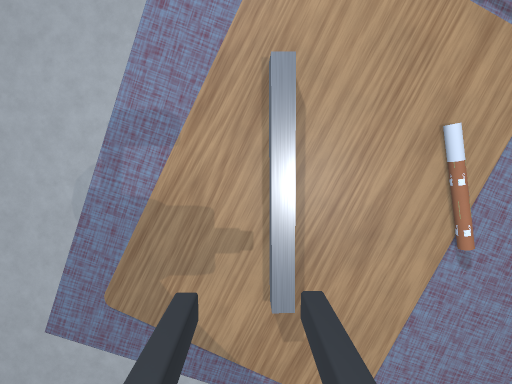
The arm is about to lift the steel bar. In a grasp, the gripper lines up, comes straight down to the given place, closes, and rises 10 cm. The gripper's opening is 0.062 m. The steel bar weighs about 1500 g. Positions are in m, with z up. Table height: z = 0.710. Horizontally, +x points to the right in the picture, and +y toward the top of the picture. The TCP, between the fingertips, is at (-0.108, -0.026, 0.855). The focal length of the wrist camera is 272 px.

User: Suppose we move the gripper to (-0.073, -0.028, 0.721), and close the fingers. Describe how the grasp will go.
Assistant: It swings in the fingers, since they grip too far from its center of mass.

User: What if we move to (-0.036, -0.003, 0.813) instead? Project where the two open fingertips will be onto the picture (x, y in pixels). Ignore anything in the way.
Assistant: (304, 248) and (384, 247)

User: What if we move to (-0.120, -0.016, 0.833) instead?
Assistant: (187, 275) and (277, 274)

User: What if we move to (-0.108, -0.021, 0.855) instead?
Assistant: (198, 298) and (300, 297)
